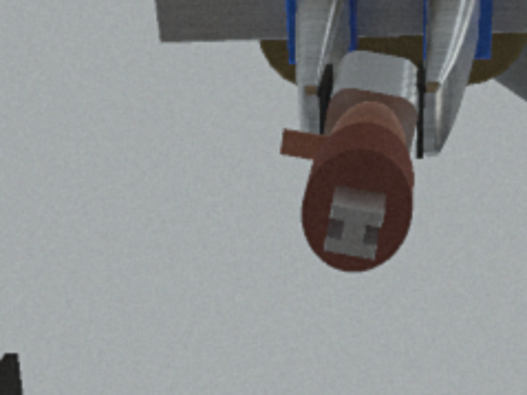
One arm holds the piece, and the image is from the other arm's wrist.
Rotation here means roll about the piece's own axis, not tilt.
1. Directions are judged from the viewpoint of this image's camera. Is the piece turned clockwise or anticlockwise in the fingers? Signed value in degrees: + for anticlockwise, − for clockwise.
-12

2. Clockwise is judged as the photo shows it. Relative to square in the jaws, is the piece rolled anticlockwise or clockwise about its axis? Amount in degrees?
clockwise, 12 degrees

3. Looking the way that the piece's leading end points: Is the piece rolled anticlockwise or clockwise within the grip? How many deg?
anticlockwise, 12 degrees

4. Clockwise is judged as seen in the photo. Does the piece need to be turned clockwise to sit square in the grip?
no
